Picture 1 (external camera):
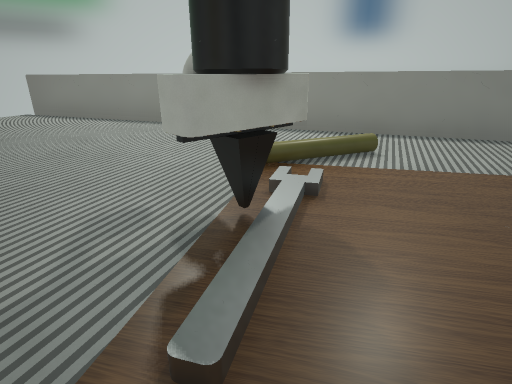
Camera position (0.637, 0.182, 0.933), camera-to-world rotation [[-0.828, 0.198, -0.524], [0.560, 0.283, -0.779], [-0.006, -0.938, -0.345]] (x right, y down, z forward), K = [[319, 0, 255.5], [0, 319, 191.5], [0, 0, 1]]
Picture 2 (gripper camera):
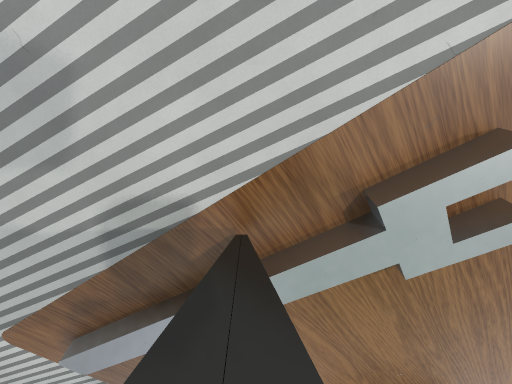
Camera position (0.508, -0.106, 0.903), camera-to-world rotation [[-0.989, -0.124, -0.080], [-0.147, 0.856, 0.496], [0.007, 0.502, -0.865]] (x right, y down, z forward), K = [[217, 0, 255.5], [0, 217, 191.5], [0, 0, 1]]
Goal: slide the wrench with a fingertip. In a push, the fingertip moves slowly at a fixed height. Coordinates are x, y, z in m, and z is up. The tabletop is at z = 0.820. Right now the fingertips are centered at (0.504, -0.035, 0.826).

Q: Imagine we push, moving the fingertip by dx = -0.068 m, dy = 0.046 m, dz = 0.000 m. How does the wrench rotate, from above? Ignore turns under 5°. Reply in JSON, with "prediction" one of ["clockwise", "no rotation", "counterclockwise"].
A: {"prediction": "clockwise"}

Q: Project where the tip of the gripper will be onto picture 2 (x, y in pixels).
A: (345, 308)
